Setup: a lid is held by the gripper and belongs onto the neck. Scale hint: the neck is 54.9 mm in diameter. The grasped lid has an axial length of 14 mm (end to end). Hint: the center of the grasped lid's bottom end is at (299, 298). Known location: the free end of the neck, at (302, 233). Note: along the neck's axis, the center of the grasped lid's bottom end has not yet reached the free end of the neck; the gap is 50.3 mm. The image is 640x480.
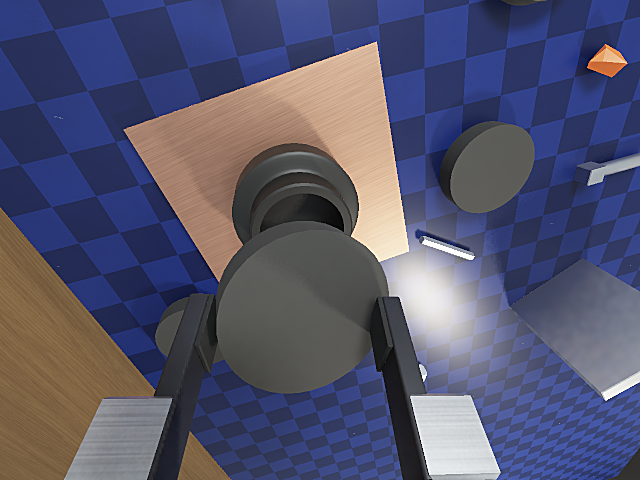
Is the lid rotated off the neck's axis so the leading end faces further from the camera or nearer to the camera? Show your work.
Leading end at (299, 298)
10 mm back along its center line: (307, 310)
If it were straight, that would be at (303, 316)
The difference has a component of 4.1 px nearer to the camera
At about 2.09 px/mm, that's 4.1 / 2.09 = 2.0 mm
Its back end leans asin(2.0 / 10) = 12° that way, so its leading end points further from the camera
=> Further

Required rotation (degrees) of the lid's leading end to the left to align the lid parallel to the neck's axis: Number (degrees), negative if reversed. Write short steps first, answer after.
Leading end at (299, 298)
10 mm back along its center line: (307, 310)
If it were straight, that would be at (303, 316)
The difference has a component of 5.5 px to the right
At about 2.86 px/mm, that's 5.5 / 2.86 = 1.9 mm
Its back end leans asin(1.9 / 10) = 11° that way, so its leading end points to the left
=> -11
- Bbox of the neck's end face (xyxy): [252, 185, 350, 274]
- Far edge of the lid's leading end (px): (317, 359)
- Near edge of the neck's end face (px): (292, 187)
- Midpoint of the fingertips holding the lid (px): (297, 309)
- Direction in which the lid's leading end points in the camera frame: [-0.33, -0.26, 0.91]
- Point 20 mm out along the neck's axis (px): (308, 253)
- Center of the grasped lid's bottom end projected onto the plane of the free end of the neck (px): (287, 235)
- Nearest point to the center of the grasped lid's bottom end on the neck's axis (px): (320, 295)
